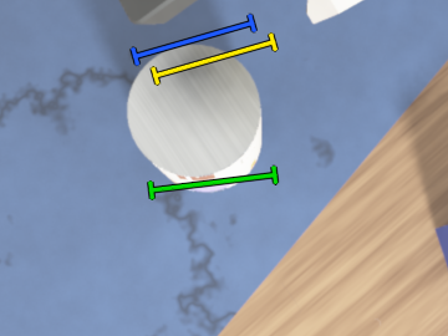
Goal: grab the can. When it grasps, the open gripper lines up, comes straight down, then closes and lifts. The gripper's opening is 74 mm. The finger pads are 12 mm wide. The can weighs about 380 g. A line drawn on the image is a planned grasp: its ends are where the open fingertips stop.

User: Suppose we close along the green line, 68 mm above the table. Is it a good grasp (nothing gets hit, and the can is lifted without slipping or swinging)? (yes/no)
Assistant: no
